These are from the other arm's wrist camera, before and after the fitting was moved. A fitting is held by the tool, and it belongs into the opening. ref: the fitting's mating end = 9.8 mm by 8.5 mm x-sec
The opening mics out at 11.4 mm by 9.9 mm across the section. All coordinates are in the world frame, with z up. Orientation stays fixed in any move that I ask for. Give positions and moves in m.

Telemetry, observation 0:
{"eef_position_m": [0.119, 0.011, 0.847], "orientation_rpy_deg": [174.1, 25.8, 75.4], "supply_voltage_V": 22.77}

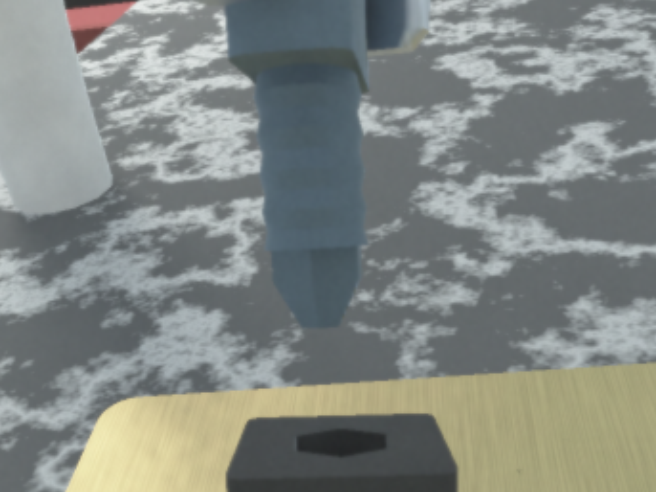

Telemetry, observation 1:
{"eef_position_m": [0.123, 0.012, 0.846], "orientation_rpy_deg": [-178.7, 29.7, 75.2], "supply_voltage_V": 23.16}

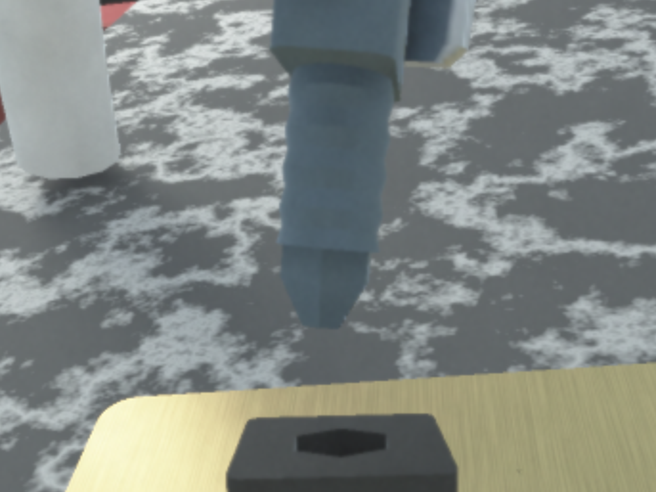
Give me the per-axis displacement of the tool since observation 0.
[0.004, 0.001, -0.001]
